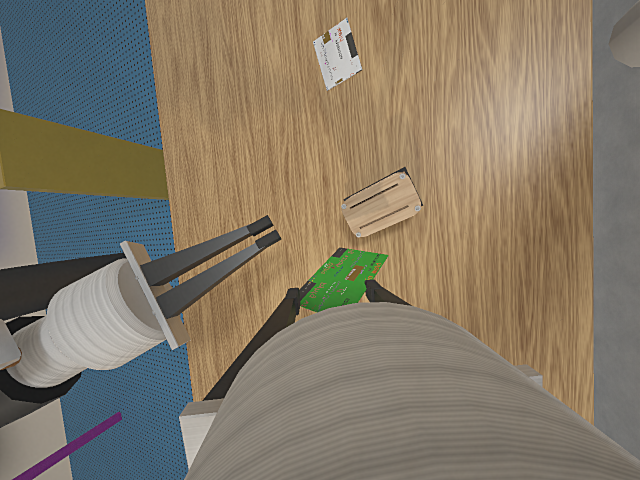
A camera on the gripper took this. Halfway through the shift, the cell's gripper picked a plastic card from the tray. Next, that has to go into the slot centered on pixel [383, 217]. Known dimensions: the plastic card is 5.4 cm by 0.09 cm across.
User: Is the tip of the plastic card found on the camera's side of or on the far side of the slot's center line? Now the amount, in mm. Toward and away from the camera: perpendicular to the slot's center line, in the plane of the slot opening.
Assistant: Far side, 31.9 mm
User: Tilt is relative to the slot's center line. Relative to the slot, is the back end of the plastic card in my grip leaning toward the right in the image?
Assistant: No
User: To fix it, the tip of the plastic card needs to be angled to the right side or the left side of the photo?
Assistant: It needs to be angled to the left side.
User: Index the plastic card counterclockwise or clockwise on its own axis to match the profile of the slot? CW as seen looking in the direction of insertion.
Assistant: Counterclockwise
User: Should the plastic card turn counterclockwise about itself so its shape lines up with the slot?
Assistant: Yes
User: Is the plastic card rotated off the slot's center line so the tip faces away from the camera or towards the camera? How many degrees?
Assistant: Towards, 19°
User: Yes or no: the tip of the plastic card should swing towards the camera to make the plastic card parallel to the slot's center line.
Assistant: No
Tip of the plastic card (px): [362, 251]
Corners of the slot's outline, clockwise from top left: [359, 227], [407, 205], [408, 206], [360, 228]
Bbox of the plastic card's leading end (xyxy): [340, 247, 387, 255]
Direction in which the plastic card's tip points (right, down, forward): [0.55, -0.50, 0.67]
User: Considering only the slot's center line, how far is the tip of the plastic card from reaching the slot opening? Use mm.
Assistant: Can't tell exactly from nearly end-on: probably 22 to 49 mm. A look from the side would help.
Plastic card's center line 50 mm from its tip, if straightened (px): [353, 272]
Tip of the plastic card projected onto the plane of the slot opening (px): [366, 241]
